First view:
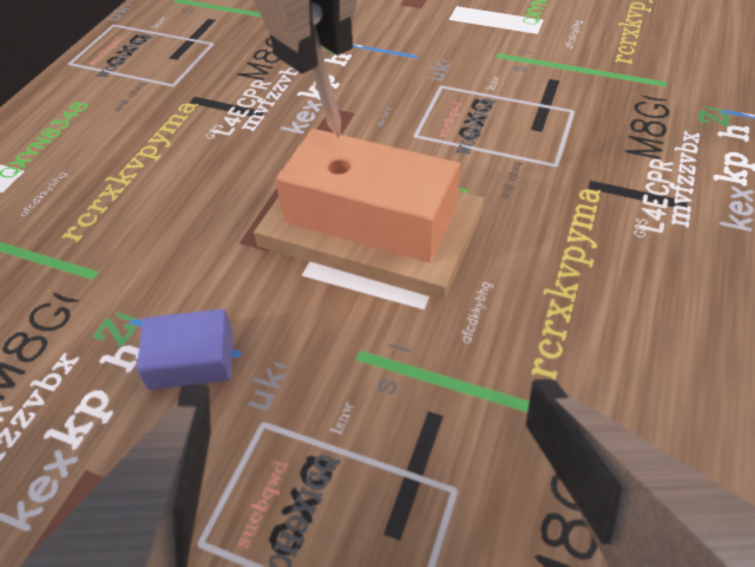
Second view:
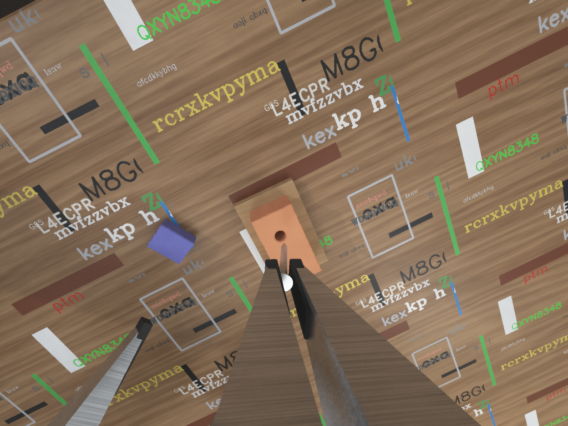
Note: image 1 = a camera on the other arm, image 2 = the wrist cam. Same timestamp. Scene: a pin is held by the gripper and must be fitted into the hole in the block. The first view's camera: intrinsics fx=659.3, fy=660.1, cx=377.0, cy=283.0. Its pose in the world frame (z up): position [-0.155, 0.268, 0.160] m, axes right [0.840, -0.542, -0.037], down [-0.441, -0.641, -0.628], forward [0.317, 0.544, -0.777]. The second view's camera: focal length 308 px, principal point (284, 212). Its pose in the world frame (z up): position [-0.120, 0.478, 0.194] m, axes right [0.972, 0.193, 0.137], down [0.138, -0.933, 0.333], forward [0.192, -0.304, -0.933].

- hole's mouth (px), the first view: (338, 165)
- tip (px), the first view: (338, 137)
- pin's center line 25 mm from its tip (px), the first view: (319, 69)
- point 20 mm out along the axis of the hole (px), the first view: (333, 111)
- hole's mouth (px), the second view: (280, 236)
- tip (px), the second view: (284, 243)
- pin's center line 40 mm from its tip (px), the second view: (282, 280)
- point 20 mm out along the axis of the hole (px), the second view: (285, 251)
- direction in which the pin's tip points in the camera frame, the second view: [0.02, -0.32, 0.95]
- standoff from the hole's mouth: 0.0101 m
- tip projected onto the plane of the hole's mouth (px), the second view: (282, 236)
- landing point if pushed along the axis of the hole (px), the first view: (341, 163)
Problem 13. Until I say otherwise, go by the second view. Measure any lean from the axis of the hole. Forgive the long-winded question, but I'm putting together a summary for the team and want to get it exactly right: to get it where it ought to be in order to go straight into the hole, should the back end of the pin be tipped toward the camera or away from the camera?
Away
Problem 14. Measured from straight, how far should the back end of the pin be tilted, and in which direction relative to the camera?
3°, away from the camera
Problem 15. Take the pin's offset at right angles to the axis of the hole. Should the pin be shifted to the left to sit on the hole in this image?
Yes
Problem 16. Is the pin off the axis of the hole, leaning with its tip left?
no
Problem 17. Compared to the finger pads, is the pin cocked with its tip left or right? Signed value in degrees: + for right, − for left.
9
